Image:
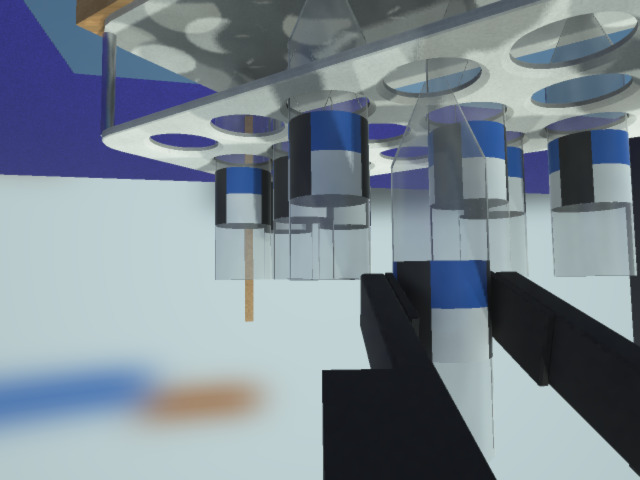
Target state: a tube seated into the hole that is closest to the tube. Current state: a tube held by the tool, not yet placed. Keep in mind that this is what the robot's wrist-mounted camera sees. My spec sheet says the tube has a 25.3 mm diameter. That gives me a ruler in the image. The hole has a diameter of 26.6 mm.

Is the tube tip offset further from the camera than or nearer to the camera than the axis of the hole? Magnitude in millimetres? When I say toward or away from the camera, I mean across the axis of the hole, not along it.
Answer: 0.8 mm nearer

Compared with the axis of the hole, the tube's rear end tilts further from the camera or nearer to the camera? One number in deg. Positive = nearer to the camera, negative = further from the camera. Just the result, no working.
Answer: -1

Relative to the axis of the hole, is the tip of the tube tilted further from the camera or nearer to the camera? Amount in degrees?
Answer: 1° nearer

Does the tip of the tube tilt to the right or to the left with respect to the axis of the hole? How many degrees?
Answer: 0°

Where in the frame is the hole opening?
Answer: [431, 84]

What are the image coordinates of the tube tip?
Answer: [435, 83]

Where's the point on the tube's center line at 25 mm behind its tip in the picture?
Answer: [437, 173]

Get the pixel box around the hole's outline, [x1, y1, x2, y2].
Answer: [383, 61, 481, 102]

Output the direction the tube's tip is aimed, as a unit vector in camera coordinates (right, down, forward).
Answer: [-0.01, -1.00, 0.05]

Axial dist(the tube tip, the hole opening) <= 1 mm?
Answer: yes

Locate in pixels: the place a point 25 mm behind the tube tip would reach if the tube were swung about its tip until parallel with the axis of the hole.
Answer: [438, 172]

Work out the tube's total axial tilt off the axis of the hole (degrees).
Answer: 1
